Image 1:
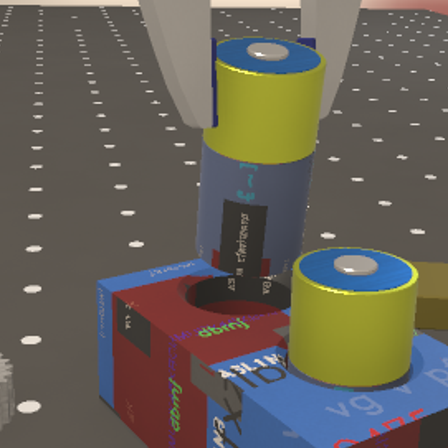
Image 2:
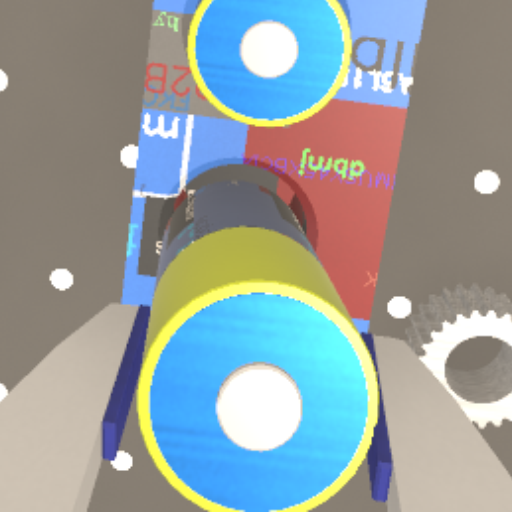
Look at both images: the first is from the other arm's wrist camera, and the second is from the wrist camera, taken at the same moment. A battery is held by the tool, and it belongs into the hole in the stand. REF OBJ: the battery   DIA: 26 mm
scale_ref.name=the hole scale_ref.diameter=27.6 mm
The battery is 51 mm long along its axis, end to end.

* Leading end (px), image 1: [248, 249]
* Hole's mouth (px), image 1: [240, 288]
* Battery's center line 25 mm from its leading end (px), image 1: [257, 157]
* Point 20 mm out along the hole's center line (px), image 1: [242, 213]
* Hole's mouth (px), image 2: [237, 233]
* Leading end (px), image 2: [233, 251]
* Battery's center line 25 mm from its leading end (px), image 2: [242, 307]
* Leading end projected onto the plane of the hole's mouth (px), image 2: [234, 224]
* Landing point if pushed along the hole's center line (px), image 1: [247, 290]
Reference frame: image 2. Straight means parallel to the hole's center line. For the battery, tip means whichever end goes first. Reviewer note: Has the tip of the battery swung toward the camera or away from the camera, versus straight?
The tip has swung 10° away from the camera.
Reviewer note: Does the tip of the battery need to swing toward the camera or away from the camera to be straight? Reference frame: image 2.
The tip needs to swing 10° toward the camera.
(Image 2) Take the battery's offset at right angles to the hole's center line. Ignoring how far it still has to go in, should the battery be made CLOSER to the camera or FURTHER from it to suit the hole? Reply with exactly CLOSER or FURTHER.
FURTHER
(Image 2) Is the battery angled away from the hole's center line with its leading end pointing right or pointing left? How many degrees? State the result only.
4° left
